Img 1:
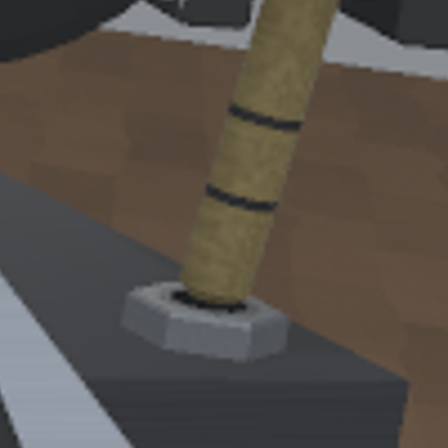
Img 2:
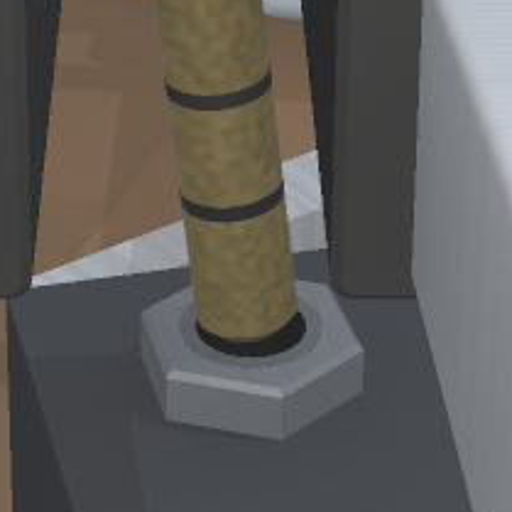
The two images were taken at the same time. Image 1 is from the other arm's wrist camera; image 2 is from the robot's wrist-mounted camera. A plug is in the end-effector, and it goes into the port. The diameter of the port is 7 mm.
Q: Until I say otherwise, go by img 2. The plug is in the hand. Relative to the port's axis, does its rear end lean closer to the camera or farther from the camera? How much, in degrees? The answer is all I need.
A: Farther, 1°
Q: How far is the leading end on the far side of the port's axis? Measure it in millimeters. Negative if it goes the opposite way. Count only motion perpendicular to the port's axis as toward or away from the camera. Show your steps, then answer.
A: Img 2: leading end at [248, 321], port at [250, 325]
Img 1: leading end at [210, 297], port at [208, 302]
Let g be the gap along the axis, d the offset away from img 2's camera, and s the offset to the right in img 2
s ≈ -0.2 mm
In img 2 it looks 0.2 mm out along the axis: 0.83 g + 0.55 d = 0.2
In img 1 it looks 0.4 mm out along the axis: 0.97 g - 0.21 d - 0.07 s = 0.4
Solving: g = 0.4 mm, d = -0.2 mm
=> -0.2
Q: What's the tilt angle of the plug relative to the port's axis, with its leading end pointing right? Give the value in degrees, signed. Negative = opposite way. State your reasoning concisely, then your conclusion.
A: Leading end at [248, 321]
20 mm back along its center line: [212, 32]
If it were straight, that would be at [251, 32]
The difference has a component of 39.1 px left
At about 16.87 px/mm, that's 39.1 / 16.87 = 2.3 mm
Its rear end leans asin(2.3 / 20) = 7° that way, so its leading end points right
=> 7
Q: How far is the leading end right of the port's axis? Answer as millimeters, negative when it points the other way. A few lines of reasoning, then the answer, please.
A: Leading end at [248, 321], port at [250, 325]
Gap along the axis ≈ 0.4 mm
Pushed straight in, it lands at [248, 327]
Its miss has a component of 2.5 px left
Scale that way ≈ 16.04 px/mm
Offset = 2.5 / 16.04 = 0.2 mm
=> -0.2
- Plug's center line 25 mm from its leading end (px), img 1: [291, 28]
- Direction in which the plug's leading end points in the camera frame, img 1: [-0.23, 0.94, 0.25]
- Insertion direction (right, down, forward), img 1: [-0.11, 0.96, 0.25]
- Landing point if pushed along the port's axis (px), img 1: [209, 301]
